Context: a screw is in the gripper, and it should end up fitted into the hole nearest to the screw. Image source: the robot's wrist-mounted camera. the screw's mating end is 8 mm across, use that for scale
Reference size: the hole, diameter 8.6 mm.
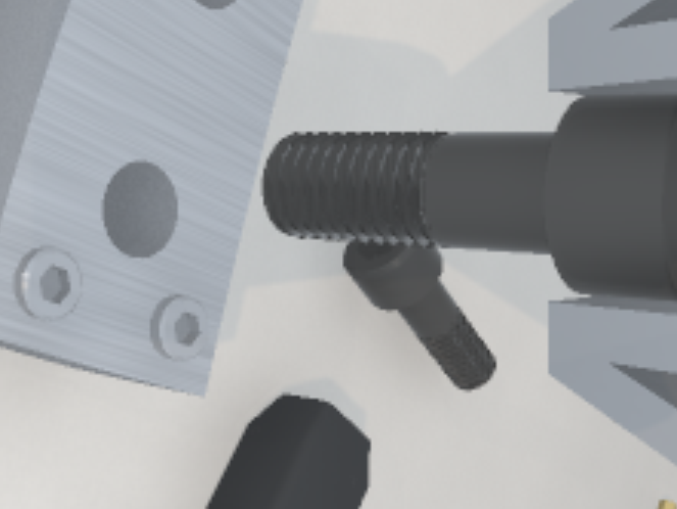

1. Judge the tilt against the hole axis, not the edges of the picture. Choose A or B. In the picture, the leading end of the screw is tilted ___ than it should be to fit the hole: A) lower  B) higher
B
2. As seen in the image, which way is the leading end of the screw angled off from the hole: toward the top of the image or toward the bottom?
top
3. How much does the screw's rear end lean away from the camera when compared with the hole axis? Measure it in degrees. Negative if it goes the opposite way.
2
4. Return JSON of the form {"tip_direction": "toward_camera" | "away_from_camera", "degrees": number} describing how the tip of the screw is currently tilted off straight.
{"tip_direction": "toward_camera", "degrees": 2}
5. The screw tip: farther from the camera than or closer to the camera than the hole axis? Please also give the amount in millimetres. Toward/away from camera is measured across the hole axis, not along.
0.2 mm closer
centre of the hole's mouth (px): (141, 209)
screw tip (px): (295, 185)
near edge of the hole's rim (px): (102, 210)
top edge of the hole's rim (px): (141, 161)
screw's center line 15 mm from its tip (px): (463, 190)
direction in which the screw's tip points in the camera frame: [-0.88, -0.03, 0.48]
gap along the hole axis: 19.5 mm
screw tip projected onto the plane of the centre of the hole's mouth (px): (139, 186)
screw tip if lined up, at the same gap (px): (297, 212)
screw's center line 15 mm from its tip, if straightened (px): (459, 183)
